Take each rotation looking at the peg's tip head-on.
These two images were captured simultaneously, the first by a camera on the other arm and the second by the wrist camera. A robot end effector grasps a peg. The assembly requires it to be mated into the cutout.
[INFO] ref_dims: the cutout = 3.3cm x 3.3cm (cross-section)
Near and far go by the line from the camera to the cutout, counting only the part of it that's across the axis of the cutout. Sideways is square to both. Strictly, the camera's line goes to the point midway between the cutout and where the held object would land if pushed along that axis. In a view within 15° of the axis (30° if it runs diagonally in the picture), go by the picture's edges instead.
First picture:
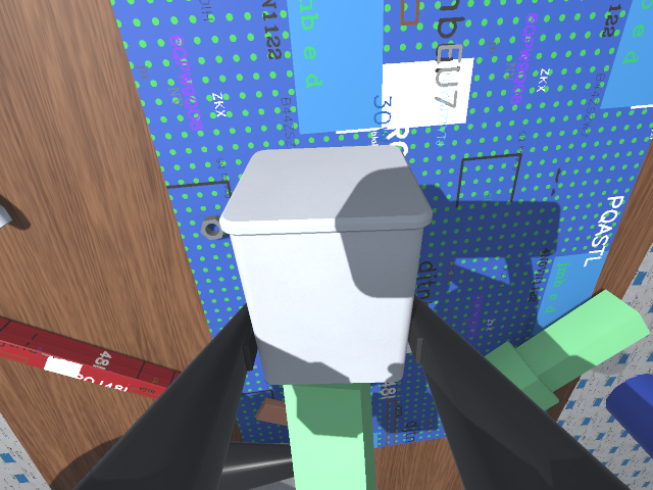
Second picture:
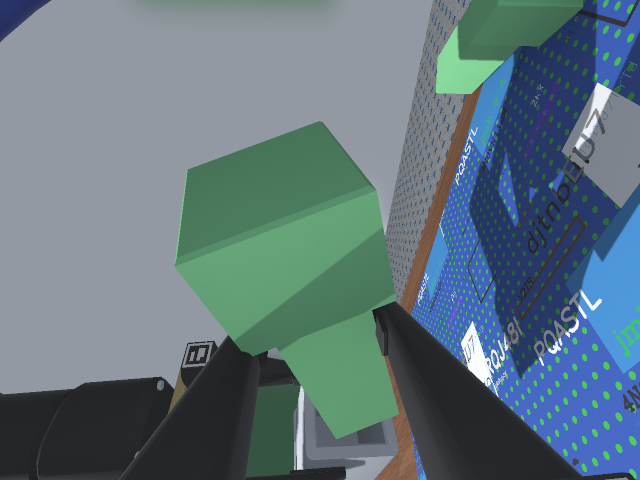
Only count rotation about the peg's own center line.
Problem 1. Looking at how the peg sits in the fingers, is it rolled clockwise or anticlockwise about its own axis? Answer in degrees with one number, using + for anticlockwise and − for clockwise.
-11
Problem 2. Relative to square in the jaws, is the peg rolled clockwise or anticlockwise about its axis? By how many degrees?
11° clockwise
